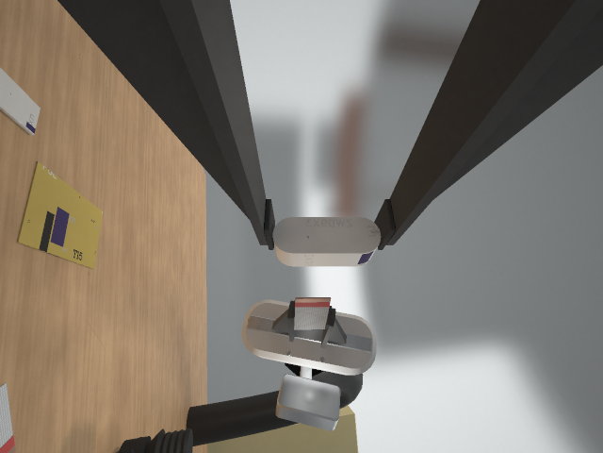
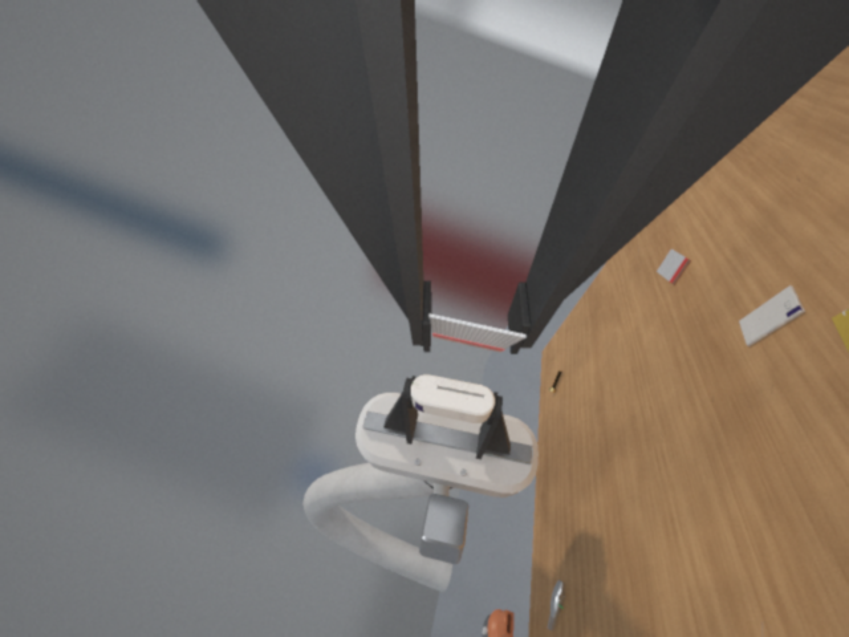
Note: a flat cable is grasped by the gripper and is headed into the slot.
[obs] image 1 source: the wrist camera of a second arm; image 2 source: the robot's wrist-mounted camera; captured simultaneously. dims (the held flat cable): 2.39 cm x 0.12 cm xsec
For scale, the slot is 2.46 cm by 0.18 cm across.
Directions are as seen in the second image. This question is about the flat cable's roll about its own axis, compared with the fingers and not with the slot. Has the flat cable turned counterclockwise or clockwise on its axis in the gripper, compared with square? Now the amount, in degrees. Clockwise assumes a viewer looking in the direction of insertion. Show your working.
Across its tip, its midline runs from (433, 335) to (500, 350)
Square in the fingers, that would run from (432, 342) to (501, 343)
So it's rolled about 12° clockwise
Answer: Clockwise, 12°
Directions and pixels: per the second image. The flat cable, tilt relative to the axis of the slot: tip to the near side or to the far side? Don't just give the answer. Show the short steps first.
If it were straight, the flat cable would be seen about 27° from end-on
It's seen about 7° from end-on
Its tail end leans 27 - 7 = 20° to the near side, so its tip points to the far side
Answer: Far side
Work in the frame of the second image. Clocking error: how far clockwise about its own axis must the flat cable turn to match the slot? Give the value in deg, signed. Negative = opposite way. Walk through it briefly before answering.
Across its tip, its midline runs from (433, 335) to (500, 350)
Matched to the slot, that would run from (433, 336) to (500, 349)
So it's rolled about 2° clockwise
Answer: -2
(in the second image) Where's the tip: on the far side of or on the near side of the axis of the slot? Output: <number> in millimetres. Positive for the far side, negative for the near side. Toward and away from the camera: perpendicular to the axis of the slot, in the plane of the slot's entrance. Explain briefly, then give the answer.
The second image: tip at (466, 343), slot at (460, 391)
The first image: tip at (313, 298), slot at (314, 246)
Let g be the gap along the axis, d the offset away from the second image's camera, and s the offset to the right in the second image
s ≈ -1.5 mm
In the second image it looks 16.8 mm out along the axis: 0.34 g + 0.94 d + 0.01 s = 16.8
In the first image it looks 34.6 mm out along the axis: 0.41 g - 0.9 d + 0.13 s = 34.6
Solving: g = 69.2 mm, d = -7.1 mm
Answer: -7.1
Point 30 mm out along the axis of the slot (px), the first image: (312, 268)
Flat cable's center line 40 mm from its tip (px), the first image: (309, 328)
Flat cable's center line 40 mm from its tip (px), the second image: (476, 326)
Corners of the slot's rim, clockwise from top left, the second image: (437, 385), (484, 394), (484, 398), (437, 388)
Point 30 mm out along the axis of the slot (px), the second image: (465, 368)
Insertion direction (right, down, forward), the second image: [0.01, 0.50, 0.86]
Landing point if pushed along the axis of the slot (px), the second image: (455, 404)
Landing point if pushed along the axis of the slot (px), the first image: (319, 260)
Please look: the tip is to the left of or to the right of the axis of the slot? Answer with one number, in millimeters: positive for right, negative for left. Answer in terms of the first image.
2.7
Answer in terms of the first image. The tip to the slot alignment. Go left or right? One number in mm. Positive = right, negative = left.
-2.7
